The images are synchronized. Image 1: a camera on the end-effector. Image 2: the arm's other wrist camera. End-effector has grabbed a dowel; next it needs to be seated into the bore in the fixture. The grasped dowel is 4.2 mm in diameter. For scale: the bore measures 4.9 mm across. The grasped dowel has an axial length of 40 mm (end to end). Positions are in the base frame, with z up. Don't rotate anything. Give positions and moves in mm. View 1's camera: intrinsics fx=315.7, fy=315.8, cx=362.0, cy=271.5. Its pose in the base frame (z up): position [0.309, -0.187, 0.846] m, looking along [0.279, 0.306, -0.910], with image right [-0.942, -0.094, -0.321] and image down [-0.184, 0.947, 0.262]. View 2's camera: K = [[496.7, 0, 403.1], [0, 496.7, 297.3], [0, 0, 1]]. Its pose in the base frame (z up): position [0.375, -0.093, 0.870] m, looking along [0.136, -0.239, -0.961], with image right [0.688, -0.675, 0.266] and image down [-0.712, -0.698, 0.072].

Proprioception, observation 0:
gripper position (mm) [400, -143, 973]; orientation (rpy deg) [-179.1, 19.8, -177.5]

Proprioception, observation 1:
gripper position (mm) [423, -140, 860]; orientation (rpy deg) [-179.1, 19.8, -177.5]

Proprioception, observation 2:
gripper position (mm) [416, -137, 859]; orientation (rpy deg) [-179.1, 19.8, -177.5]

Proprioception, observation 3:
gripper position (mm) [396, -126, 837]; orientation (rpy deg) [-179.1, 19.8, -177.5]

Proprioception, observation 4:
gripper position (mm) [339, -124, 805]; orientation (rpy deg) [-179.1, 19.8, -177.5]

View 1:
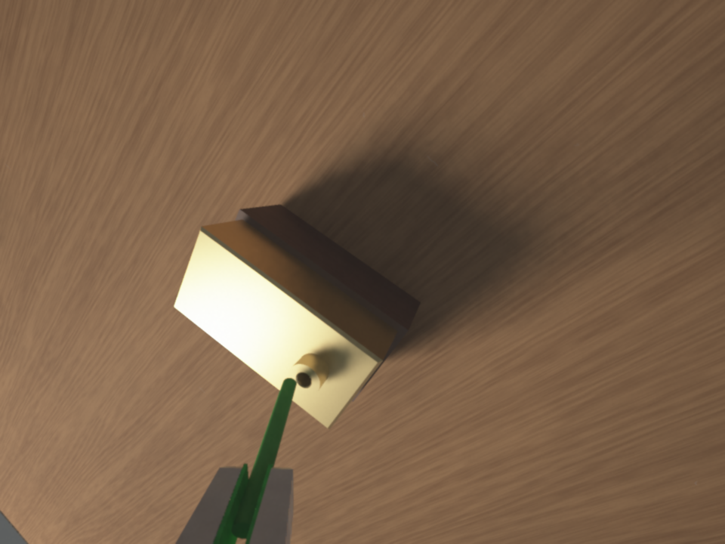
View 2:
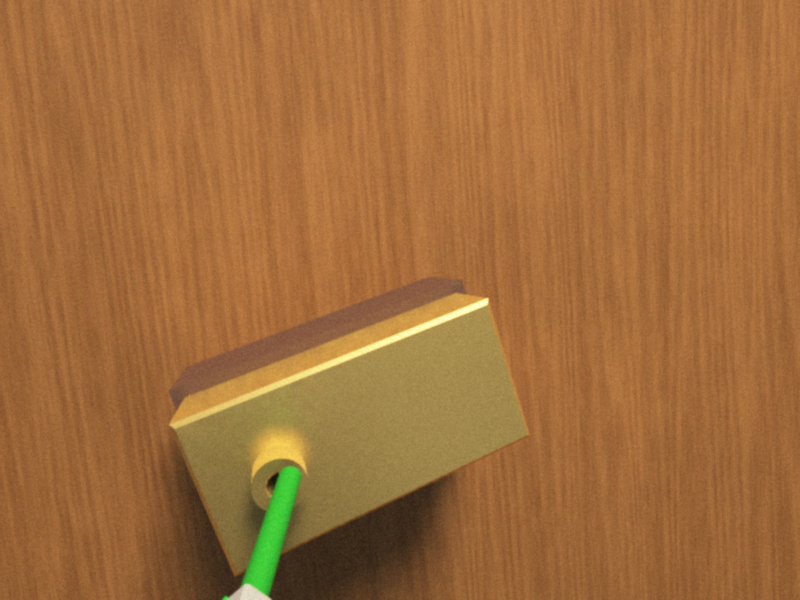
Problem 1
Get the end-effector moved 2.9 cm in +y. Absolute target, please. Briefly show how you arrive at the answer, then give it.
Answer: Now at [339, -124, 805]
Move by [0, 29, 0]
x: 339 + 0 = 339
y: -124 + 29 = -95
z: 805 + 0 = 805
Answer: [339, -95, 805]
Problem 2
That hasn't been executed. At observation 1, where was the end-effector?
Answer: [423, -140, 860]
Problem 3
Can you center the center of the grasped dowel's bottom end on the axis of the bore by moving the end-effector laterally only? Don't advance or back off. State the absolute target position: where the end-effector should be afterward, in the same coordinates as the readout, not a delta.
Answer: [336, -125, 805]
